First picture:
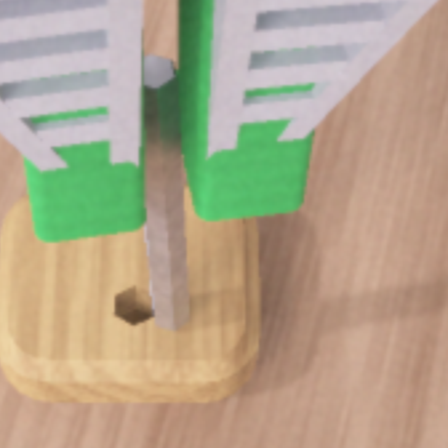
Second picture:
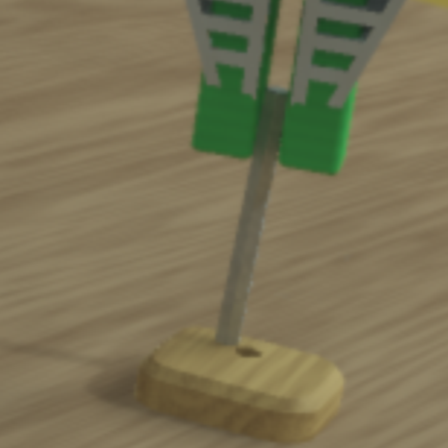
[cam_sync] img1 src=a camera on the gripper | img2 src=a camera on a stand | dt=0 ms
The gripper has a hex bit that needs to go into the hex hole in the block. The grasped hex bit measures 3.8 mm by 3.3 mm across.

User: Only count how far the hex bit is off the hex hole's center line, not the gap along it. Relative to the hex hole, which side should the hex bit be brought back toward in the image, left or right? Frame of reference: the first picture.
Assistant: Left
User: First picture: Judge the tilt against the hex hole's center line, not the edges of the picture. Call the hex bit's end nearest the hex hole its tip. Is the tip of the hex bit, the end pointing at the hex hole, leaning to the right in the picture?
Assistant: Yes
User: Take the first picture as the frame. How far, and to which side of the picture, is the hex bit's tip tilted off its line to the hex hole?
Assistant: 2° to the right
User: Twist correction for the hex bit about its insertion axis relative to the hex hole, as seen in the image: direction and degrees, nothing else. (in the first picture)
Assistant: clockwise 10°
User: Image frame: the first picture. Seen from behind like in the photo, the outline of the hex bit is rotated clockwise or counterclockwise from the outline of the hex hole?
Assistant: counterclockwise
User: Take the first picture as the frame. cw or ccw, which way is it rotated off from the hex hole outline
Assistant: ccw
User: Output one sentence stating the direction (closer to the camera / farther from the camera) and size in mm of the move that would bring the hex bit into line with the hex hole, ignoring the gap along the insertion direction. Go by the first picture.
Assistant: Move it 1.4 mm farther from the camera.
